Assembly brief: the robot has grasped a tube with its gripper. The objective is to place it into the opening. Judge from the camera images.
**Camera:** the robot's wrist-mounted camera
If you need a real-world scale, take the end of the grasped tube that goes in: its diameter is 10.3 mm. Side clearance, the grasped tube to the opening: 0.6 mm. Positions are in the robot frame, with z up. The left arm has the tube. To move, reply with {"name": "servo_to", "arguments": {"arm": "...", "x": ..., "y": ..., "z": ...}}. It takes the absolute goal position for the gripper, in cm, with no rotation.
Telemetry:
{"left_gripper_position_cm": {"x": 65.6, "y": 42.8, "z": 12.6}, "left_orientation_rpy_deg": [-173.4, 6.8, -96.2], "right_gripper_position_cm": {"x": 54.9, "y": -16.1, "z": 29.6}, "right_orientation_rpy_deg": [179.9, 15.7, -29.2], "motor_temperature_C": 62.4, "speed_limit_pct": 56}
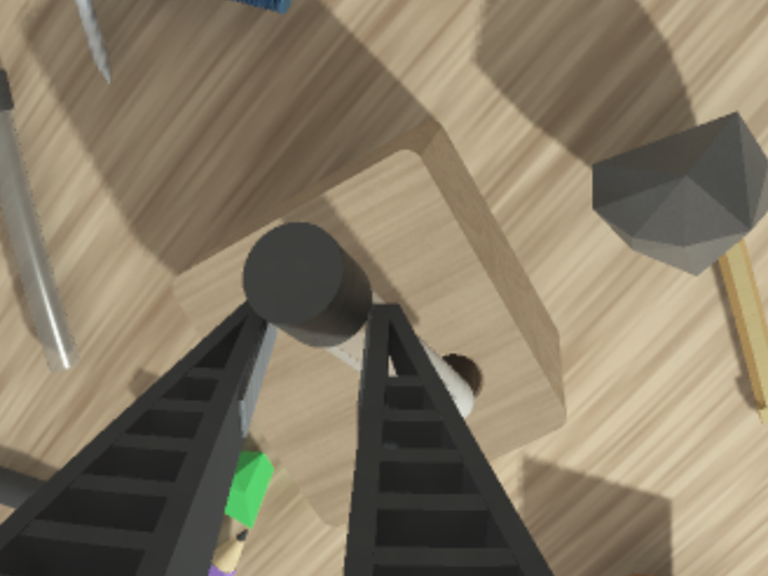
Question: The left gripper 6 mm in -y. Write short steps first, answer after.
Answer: Now at {"x": 65.6, "y": 42.8, "z": 12.6}
Move by {"x": 0.0, "y": -0.6, "z": 0.0}
x: 65.6 + 0.0 = 65.6
y: 42.8 - 0.6 = 42.2
z: 12.6 + 0.0 = 12.6
=> {"name": "servo_to", "arguments": {"arm": "left", "x": 65.6, "y": 42.2, "z": 12.6}}
